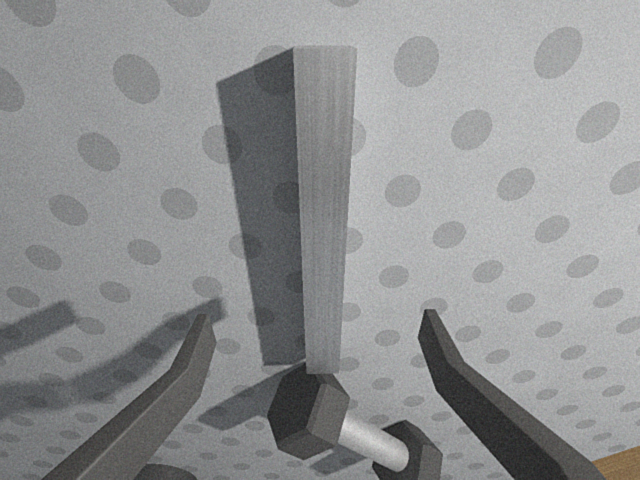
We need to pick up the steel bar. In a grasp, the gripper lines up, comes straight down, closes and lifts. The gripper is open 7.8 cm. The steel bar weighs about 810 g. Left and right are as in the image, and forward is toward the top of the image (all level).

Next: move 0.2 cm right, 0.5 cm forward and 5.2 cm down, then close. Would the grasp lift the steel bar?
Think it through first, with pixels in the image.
Open fingertips: [241, 240] and [395, 237]
Their height above the table: 1.9 cm
Way in: clear.
The fingers overlap it by 0.5 cm from their tips.
Width at the pads: 2.2 cm
Once gripped, the pads press on it head-on.
Weight: about 810 g
Center of mass: [322, 250], 1.2 cm horizontally from the middle of where it's gripped
The pads can hold that.
Answer: Yes

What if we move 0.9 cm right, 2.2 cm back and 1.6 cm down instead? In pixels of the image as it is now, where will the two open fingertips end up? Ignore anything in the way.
[250, 333] and [420, 329]

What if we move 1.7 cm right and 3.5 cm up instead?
[240, 425] and [514, 417]

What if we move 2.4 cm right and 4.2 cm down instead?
[285, 259] and [444, 255]

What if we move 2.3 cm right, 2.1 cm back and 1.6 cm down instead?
[282, 330] and [452, 326]
